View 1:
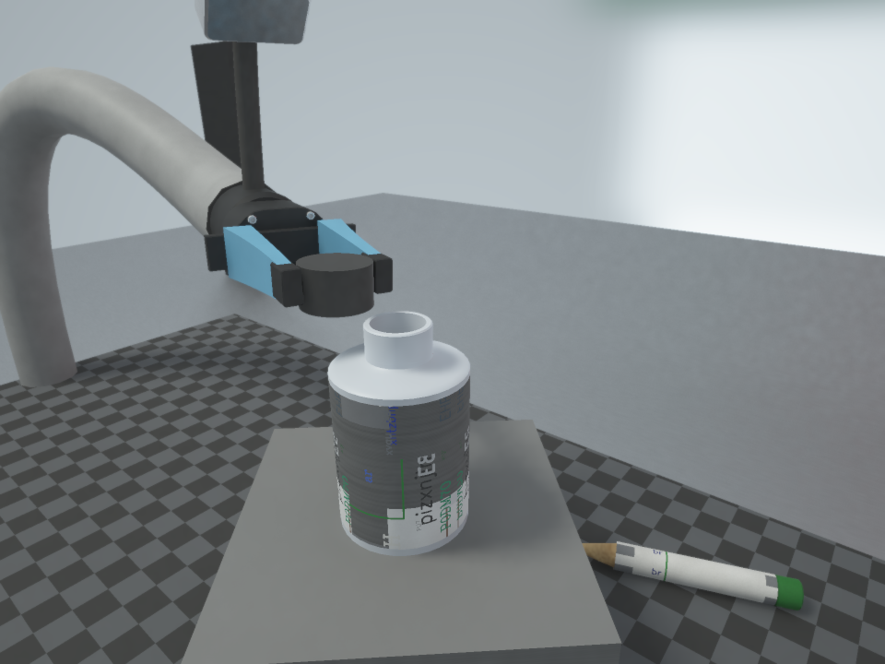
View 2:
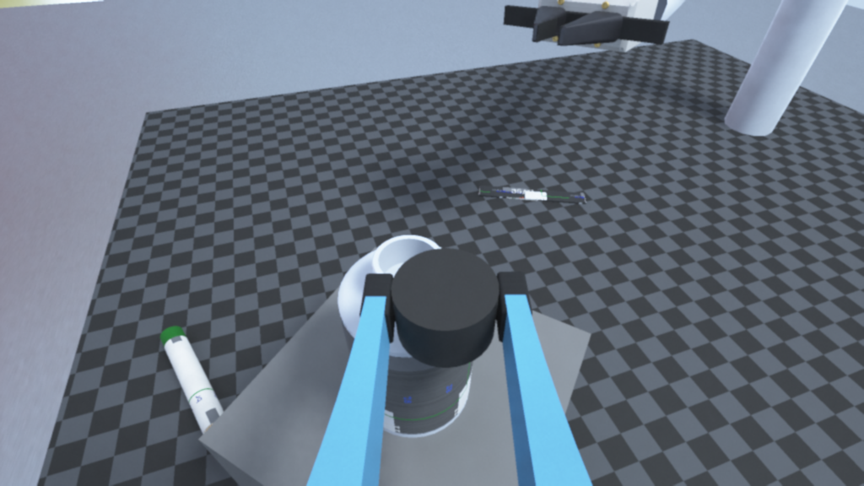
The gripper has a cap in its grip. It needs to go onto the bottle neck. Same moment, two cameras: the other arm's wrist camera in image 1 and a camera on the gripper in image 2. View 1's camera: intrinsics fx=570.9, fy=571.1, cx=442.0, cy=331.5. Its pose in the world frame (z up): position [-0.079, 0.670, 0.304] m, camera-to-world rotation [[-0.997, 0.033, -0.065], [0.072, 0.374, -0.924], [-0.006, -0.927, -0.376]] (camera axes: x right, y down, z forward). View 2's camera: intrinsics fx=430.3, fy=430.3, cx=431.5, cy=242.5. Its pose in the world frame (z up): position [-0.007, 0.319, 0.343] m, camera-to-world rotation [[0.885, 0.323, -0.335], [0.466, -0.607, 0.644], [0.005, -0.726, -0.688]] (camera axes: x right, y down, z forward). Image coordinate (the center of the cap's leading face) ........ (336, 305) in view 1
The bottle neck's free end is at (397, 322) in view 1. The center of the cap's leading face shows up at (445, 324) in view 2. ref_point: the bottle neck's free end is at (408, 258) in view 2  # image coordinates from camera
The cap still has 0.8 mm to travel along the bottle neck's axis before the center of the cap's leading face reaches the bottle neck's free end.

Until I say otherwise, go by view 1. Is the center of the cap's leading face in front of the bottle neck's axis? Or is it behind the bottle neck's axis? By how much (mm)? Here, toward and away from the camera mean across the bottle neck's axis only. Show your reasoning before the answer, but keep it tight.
View 1: lower end at (336, 305), bottle neck at (397, 322)
View 2: lower end at (445, 324), bottle neck at (408, 258)
Let g be the gap along the axis, d the offset away from view 1's camera, and s the offset to the right in view 1
s ≈ -27.8 mm
In view 1 it looks 9.3 mm out along the axis: 0.93 g + 0.36 d + 0.02 s = 9.3
In view 2 it looks -24.8 mm out along the axis: 0.7 g - 0.63 d + 0.33 s = -24.8
Solving: g = 0.7 mm, d = 25.6 mm
Answer: 25.6 mm behind
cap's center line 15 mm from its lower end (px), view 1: (335, 275)
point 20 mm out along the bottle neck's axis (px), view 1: (396, 279)
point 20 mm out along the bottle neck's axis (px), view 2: (406, 223)
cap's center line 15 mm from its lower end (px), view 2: (445, 298)
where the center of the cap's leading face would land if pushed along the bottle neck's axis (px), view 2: (445, 325)
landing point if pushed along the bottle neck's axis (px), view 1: (336, 307)
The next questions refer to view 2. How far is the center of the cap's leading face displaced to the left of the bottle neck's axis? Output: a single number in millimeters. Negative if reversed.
-14.6
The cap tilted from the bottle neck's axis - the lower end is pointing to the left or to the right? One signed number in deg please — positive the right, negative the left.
+2
